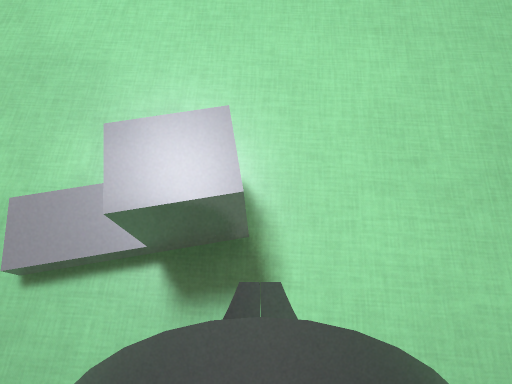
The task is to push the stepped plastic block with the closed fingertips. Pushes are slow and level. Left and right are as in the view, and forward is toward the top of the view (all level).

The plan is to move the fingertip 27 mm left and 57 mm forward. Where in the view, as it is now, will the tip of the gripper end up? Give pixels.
[194, 152]

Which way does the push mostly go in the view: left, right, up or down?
up

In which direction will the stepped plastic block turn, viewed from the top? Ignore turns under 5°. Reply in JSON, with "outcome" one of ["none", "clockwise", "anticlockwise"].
{"outcome": "anticlockwise"}
